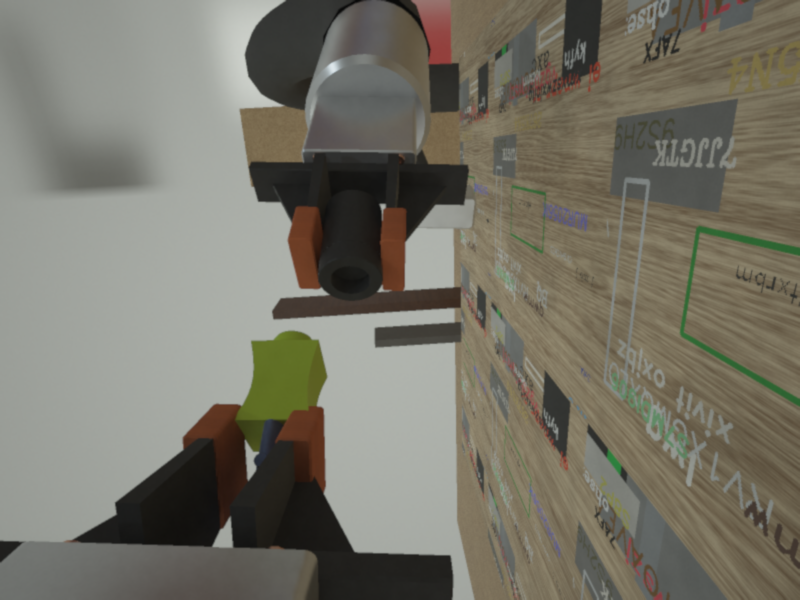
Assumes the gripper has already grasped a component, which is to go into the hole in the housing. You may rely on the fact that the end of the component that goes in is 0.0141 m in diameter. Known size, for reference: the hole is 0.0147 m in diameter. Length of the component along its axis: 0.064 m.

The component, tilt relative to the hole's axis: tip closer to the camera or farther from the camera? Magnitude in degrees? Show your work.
If it were straight, the component would be seen about 55° from end-on
It's seen about 56° from end-on
Its back end leans 56 - 55 = 1° farther from the camera, so its tip points closer to the camera
So: Closer, 1°
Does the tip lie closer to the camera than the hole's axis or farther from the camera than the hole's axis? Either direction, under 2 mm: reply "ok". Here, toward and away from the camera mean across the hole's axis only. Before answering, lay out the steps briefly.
Tip at [294, 341], hole at [350, 280]
Gap along the axis ≈ 25.8 mm
Pushed straight in, it lands at [302, 283]
Its miss has a component of 8.3 px farther from the camera
Scale that way ≈ 1.86 px/mm
Offset = 8.3 / 1.86 = 4.5 mm
So: Farther
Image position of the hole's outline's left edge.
[330, 278]
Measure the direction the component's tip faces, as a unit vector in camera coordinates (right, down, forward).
[-0.01, -0.78, 0.63]
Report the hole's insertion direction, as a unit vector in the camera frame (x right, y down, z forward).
[-0.03, -0.77, 0.64]
